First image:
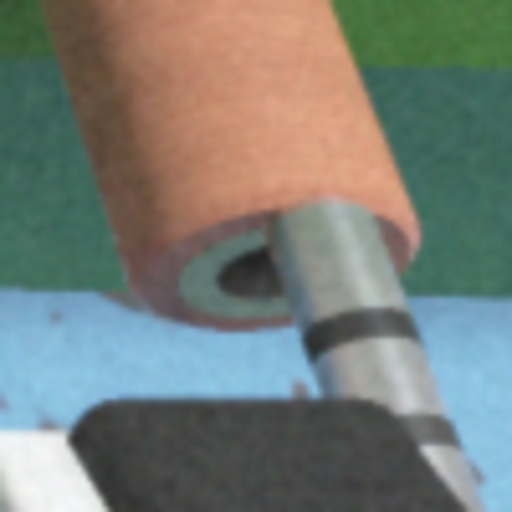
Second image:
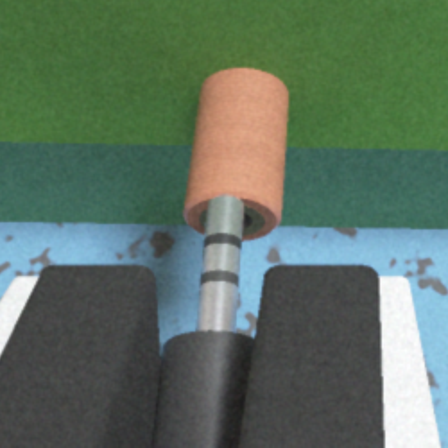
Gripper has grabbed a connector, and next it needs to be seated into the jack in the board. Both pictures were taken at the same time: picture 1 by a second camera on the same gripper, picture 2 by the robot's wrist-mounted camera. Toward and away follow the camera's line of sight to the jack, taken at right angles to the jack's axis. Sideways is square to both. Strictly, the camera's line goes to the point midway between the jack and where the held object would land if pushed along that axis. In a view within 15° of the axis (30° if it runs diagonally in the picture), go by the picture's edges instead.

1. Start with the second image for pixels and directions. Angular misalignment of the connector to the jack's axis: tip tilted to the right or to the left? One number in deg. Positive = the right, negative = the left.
-1
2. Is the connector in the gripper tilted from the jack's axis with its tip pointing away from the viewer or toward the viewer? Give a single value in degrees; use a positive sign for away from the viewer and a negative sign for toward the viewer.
-2
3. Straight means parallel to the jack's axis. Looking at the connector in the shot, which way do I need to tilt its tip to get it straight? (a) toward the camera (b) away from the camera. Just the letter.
b
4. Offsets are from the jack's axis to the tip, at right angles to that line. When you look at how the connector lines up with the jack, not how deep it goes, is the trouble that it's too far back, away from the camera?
No
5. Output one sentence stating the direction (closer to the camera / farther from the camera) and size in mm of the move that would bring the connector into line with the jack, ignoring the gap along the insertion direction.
Move it 4 mm farther from the camera.
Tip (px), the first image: [313, 212]
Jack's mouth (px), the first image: [275, 270]
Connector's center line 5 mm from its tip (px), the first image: [365, 355]
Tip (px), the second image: [226, 199]
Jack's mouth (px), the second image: [232, 220]
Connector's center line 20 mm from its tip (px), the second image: [208, 424]
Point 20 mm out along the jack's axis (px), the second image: [210, 436]
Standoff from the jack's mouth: 0 mm
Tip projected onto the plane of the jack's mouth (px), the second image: [226, 197]
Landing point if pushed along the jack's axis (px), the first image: [311, 207]
